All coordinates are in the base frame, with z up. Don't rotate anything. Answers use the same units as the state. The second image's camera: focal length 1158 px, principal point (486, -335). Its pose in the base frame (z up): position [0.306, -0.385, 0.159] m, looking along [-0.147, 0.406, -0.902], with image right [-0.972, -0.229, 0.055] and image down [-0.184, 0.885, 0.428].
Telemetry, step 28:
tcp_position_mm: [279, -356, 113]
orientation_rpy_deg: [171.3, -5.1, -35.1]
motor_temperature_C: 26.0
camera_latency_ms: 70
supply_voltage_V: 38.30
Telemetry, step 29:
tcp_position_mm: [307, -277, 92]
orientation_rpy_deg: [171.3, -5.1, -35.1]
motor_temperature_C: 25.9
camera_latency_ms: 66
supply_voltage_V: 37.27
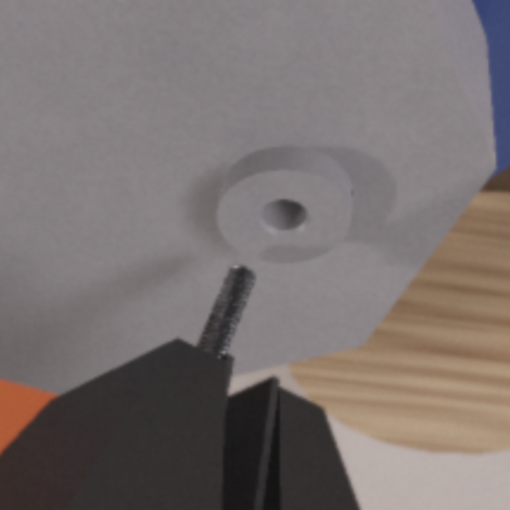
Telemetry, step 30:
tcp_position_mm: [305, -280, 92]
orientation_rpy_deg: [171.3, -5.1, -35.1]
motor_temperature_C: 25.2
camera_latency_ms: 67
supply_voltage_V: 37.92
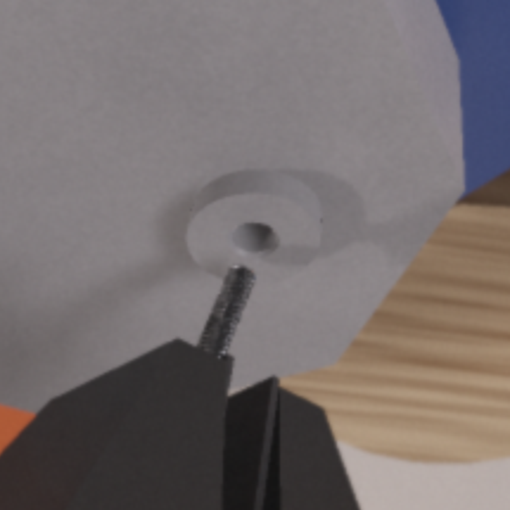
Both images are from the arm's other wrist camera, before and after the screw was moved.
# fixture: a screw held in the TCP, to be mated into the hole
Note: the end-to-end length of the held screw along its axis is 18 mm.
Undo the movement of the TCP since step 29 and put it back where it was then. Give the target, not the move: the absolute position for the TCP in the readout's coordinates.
[307, -277, 92]

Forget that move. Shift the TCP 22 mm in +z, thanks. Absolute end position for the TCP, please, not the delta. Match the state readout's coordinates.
[305, -280, 114]

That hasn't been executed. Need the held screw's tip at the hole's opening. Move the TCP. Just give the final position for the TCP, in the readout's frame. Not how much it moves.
[305, -282, 90]
